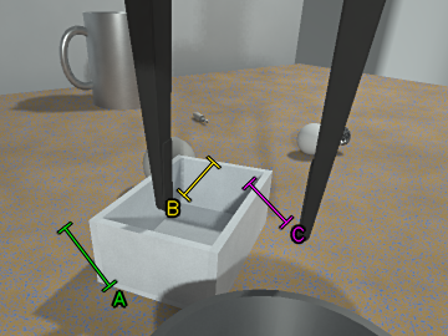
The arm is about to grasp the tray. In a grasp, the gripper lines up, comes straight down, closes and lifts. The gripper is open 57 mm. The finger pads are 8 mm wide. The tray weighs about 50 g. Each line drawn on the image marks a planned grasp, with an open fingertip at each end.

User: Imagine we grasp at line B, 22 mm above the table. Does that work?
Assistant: Yes
